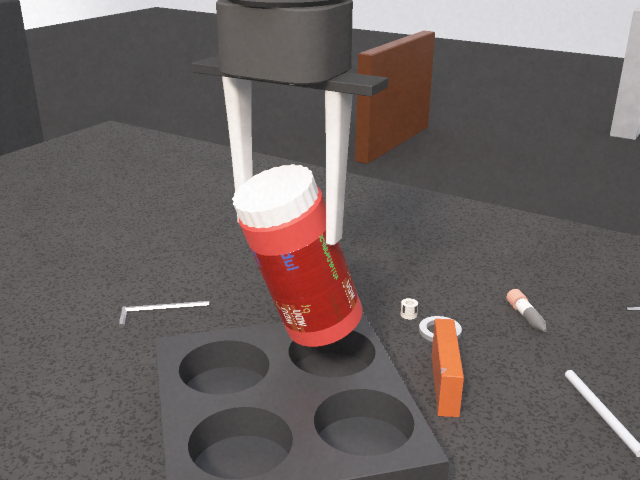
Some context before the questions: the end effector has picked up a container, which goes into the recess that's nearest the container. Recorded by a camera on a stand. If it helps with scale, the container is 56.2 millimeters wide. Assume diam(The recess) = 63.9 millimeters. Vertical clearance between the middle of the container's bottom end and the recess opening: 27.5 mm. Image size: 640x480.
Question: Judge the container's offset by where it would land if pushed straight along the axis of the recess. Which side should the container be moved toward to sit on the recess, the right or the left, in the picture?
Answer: right
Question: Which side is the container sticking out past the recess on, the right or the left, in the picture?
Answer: left
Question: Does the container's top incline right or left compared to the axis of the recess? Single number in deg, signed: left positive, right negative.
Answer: 17
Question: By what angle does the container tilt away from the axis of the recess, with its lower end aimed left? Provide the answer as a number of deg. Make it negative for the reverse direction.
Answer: -17
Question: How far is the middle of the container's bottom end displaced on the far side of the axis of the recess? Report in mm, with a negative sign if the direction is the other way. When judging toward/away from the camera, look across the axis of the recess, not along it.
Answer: -2.0
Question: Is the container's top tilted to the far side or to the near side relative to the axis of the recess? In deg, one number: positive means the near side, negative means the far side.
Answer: 8
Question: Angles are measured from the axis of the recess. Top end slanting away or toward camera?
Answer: toward
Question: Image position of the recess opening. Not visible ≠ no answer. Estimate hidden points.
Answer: (331, 350)
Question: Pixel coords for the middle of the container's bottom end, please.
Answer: (325, 320)
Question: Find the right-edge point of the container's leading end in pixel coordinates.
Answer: (360, 312)
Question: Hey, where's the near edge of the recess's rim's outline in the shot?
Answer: (331, 377)
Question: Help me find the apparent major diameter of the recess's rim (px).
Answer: 87 px
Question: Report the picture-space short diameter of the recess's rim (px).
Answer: 50 px
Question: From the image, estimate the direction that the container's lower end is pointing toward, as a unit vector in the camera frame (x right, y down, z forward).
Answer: [0.29, 0.79, 0.54]
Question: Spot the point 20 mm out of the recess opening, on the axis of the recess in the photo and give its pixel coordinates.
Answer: (332, 327)
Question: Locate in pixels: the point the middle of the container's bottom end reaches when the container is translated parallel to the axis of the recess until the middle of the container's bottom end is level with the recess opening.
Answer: (324, 352)
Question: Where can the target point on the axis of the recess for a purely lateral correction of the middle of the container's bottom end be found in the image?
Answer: (332, 318)
